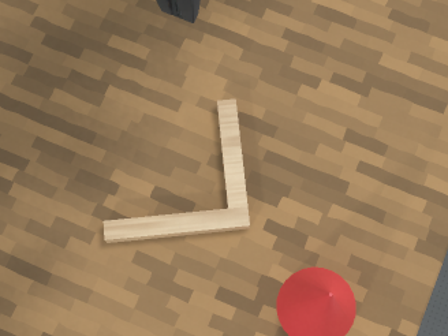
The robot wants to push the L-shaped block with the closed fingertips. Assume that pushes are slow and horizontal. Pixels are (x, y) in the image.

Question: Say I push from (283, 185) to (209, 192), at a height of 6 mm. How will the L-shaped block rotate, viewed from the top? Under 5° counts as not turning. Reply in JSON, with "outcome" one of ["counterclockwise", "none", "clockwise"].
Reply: {"outcome": "none"}
